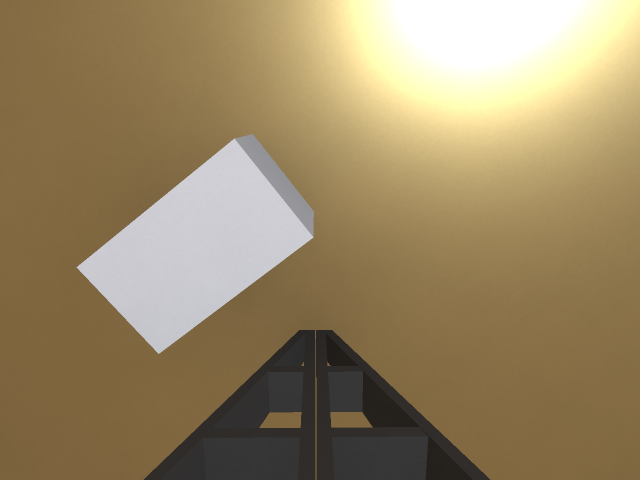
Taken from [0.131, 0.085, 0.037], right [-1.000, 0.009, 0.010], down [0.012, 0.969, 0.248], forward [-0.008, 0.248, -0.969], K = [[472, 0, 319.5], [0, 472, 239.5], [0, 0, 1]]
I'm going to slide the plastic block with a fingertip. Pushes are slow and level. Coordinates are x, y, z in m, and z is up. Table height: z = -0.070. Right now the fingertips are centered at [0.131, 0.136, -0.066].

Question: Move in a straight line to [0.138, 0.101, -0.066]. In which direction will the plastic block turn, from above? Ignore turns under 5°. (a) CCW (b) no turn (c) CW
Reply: a

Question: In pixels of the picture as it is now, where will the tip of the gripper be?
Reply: [282, 197]

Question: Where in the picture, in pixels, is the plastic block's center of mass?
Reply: [209, 236]
